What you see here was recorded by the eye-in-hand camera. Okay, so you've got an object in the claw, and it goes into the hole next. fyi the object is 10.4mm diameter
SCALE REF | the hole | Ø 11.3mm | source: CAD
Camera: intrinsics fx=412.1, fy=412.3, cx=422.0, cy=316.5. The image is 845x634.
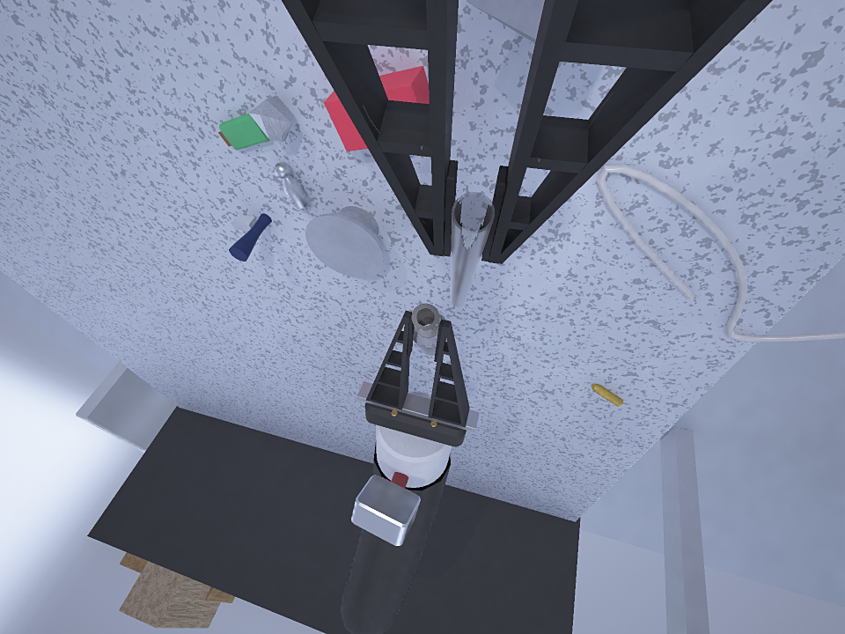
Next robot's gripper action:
Tilt the object's tail end 5 degrees toward the top of the picture, pivoting on its leading end. Shift the object 20.6 mm to the left and 11.3 mm toward the bottom of the picture. Then slide it straight in.
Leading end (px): [458, 298]
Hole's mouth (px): [425, 317]
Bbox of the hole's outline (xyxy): [416, 308, 434, 325]
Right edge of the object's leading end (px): [466, 298]
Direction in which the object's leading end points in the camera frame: [0.06, 0.09, 0.99]
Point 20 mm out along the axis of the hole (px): [423, 311]
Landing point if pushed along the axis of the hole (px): [458, 298]
